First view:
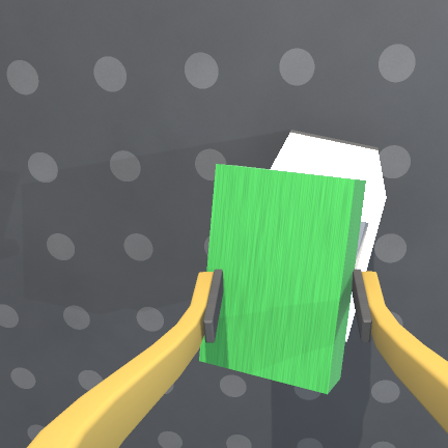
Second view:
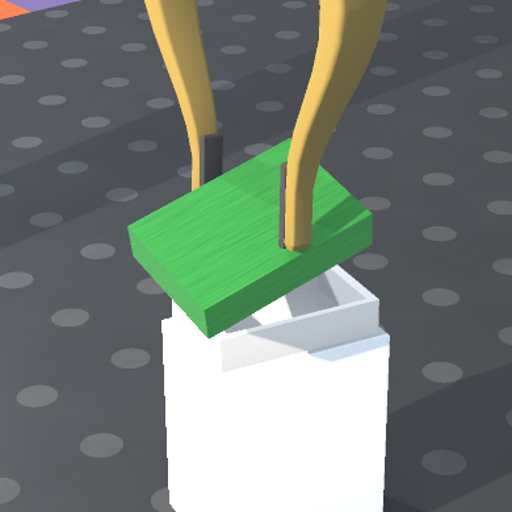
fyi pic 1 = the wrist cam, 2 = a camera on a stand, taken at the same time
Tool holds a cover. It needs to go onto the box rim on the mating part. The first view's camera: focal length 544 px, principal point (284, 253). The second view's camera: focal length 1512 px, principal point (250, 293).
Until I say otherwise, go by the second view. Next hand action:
Swing the cover's back end 3.3° right and 21.3° away from the camera, pivoting on its leading end. Twist it 7.8° clockwise, as seen from its back end. Shift the cover 7 mm right and 11 mm away from the camera. Then push it straight on.
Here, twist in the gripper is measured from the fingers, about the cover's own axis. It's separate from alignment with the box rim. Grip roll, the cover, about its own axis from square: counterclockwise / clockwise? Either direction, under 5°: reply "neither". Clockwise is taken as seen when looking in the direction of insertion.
clockwise
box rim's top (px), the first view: (307, 276)
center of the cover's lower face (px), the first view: (288, 270)
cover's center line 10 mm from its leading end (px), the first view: (275, 275)
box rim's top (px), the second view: (274, 294)
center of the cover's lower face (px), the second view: (252, 250)
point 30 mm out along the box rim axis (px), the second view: (274, 208)
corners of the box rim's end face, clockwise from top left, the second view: (171, 288), (323, 252), (379, 299), (220, 339)
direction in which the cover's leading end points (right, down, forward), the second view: [0.07, 0.65, 0.76]
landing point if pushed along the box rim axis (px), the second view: (252, 310)
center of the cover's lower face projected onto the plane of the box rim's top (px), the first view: (294, 244)
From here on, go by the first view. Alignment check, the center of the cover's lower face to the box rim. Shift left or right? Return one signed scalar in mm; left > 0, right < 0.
-7
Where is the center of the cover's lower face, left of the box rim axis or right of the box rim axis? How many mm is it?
7 mm left
